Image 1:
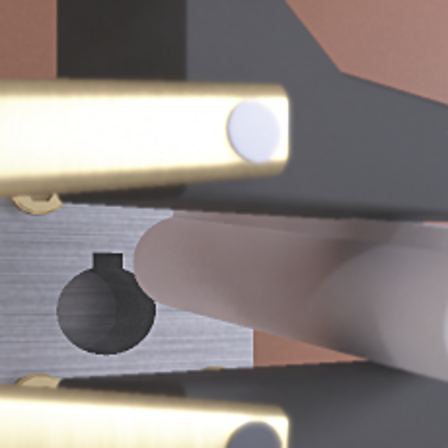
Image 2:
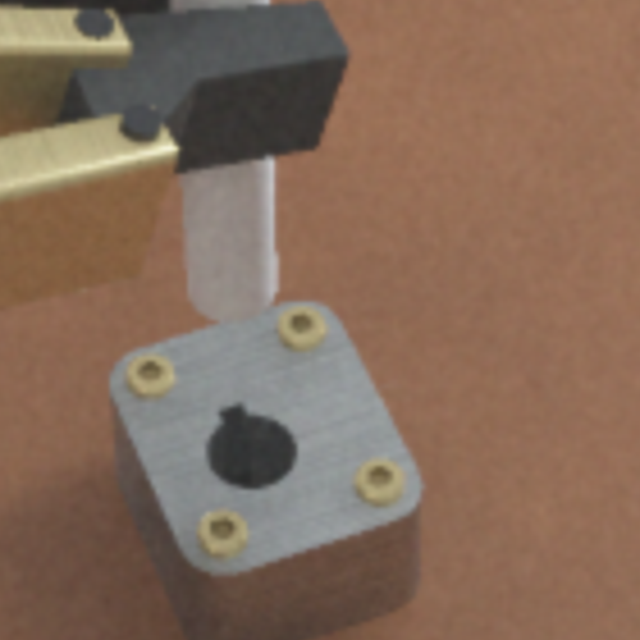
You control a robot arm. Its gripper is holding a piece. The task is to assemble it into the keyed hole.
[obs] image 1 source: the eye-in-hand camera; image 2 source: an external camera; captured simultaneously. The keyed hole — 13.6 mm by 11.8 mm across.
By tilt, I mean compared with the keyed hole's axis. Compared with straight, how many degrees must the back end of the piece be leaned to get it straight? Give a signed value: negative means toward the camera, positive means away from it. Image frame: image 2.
+5°

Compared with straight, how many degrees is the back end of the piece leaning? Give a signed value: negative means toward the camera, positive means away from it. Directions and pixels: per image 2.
-5°

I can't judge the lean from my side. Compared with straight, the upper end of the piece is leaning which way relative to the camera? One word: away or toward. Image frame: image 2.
toward

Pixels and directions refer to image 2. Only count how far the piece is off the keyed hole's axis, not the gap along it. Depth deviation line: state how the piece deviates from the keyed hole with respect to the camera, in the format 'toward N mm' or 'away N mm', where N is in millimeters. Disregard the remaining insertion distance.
away 5.8 mm

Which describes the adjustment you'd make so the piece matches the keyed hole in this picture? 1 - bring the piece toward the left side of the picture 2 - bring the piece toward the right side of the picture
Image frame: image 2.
2
